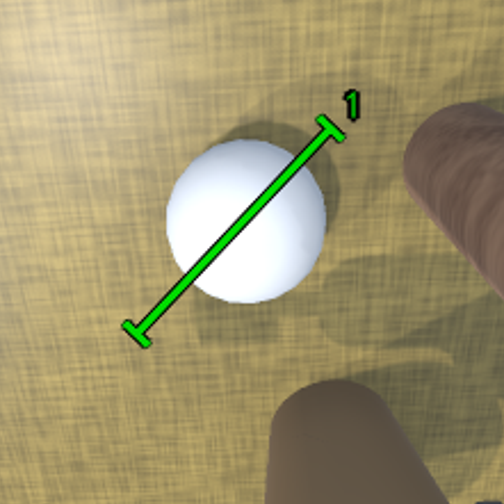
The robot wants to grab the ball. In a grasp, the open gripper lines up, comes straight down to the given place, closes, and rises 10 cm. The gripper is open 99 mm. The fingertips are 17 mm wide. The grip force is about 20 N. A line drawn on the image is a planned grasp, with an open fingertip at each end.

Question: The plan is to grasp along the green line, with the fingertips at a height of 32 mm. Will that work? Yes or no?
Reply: Yes
